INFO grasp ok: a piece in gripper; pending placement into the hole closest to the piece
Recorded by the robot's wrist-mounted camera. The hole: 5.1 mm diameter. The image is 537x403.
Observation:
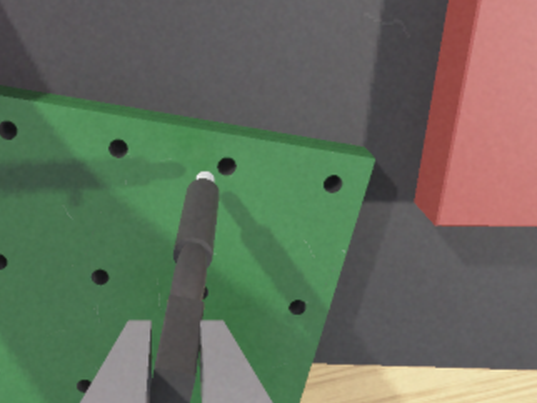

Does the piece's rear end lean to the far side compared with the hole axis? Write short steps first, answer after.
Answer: If it were straight, the piece would be seen about 19° from end-on
It's seen about 22° from end-on
Its rear end leans 22 - 19 = 3° to the far side, so its leading end points to the near side
Answer: yes
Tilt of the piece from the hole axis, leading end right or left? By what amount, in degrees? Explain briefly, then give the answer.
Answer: Leading end at (205, 178)
50 mm back along its center line: (189, 276)
If it were straight, that would be at (216, 262)
The difference has a component of 29.2 px left
At about 5.23 px/mm, that's 29.2 / 5.23 = 5.6 mm
Its rear end leans asin(5.6 / 50) = 6° that way, so its leading end points right
Answer: 6° right
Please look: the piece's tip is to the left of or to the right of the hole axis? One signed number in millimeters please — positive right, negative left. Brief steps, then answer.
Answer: Leading end at (205, 178), hole at (226, 166)
Gap along the axis ≈ 6.9 mm
Pushed straight in, it lands at (204, 170)
Its miss has a component of 22.8 px left
Scale that way ≈ 3.79 px/mm
Offset = 22.8 / 3.79 = 6.0 mm
Answer: -6.0
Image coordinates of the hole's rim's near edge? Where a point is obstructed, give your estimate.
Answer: (225, 157)
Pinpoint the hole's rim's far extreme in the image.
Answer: (228, 175)
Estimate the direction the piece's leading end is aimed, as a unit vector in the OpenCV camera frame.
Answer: [0.11, -0.48, 0.87]
